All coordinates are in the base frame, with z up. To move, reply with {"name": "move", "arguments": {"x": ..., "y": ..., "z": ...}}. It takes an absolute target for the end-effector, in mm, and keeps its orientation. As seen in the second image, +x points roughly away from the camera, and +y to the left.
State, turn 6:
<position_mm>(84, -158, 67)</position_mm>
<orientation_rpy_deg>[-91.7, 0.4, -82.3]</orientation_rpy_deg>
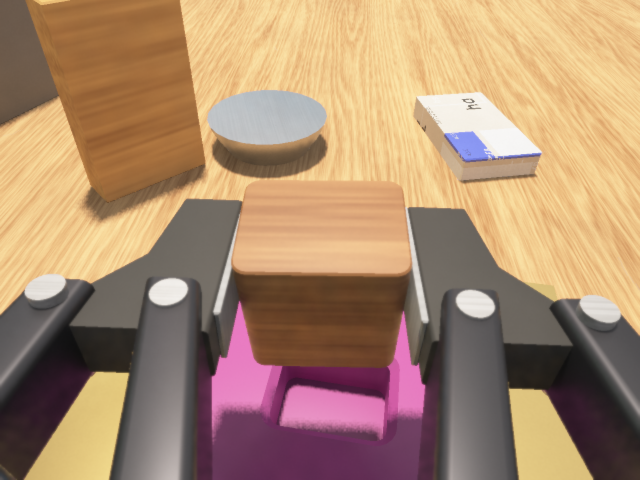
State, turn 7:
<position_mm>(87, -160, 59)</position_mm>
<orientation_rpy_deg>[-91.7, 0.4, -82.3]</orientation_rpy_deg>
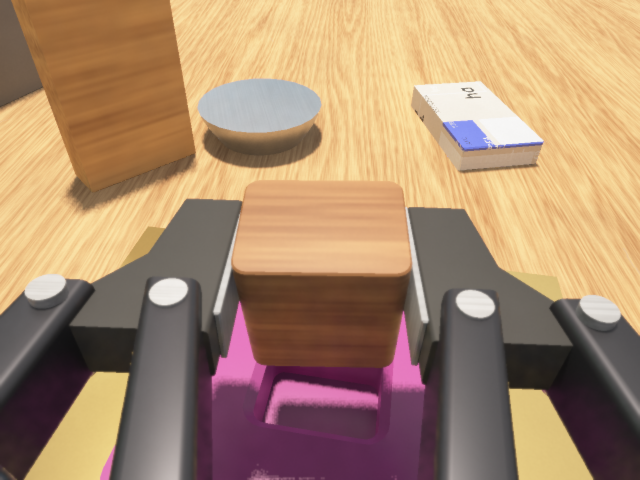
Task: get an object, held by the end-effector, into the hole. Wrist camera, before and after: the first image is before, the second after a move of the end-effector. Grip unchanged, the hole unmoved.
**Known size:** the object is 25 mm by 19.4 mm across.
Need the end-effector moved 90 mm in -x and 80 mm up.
{"name": "move", "arguments": {"x": -3, "y": -160, "z": 139}}
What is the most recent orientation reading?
[-91.7, 0.4, -82.3]
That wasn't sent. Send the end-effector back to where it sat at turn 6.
{"name": "move", "arguments": {"x": 84, "y": -158, "z": 67}}
